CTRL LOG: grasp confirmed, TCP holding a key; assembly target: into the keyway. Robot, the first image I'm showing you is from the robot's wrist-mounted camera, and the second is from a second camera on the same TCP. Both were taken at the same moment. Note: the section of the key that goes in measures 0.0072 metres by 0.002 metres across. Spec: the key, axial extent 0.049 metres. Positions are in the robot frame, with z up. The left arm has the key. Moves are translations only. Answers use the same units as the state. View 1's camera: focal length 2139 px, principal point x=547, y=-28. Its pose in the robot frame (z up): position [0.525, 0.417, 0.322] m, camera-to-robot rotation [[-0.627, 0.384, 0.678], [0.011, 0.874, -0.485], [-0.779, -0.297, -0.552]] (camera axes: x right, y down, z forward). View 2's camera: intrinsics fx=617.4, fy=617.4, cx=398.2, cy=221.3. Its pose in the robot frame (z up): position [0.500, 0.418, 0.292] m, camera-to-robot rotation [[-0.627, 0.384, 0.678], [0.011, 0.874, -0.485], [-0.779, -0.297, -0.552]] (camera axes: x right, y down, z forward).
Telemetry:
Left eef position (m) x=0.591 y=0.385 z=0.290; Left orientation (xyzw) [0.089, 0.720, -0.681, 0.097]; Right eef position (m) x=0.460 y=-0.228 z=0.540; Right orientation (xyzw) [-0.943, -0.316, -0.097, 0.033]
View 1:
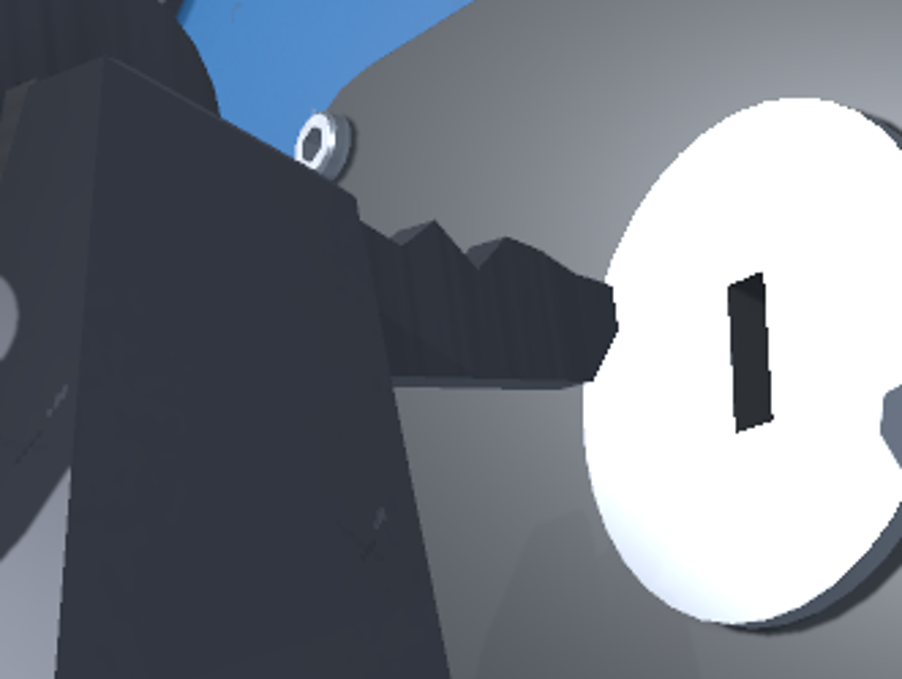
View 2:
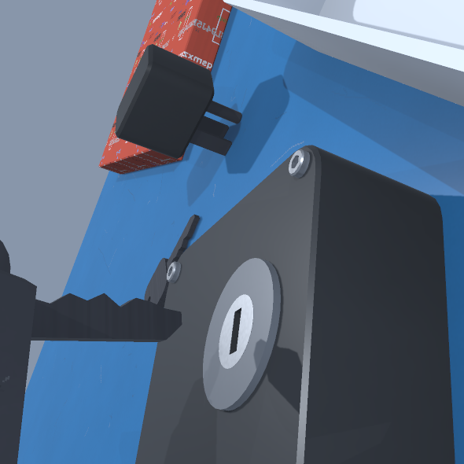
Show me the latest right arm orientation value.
[-0.943, -0.316, -0.097, 0.033]
